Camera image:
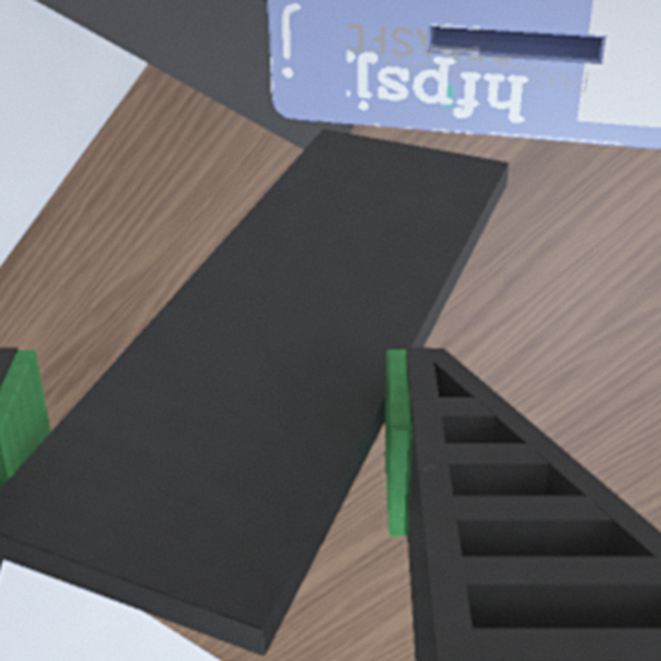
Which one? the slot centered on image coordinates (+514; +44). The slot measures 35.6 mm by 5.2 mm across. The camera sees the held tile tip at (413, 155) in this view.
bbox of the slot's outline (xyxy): [428, 26, 603, 61]
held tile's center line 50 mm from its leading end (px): (300, 315)
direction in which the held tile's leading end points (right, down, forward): [0.37, -0.50, 0.78]
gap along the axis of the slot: 4.12 cm
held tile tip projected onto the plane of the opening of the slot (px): (438, 65)

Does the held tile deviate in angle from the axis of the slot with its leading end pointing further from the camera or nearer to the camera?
nearer

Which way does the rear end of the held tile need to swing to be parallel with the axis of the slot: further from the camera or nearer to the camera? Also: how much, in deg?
nearer, 2°

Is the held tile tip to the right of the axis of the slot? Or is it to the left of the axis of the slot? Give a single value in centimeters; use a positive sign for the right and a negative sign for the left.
-1.49

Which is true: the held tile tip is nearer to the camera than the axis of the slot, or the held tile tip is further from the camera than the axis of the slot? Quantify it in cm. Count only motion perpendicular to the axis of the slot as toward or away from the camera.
further, 0.77 cm

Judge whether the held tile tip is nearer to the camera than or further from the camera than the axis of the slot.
further

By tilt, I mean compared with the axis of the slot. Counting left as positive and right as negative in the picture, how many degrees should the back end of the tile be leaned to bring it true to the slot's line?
-11°

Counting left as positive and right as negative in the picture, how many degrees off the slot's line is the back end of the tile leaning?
11°
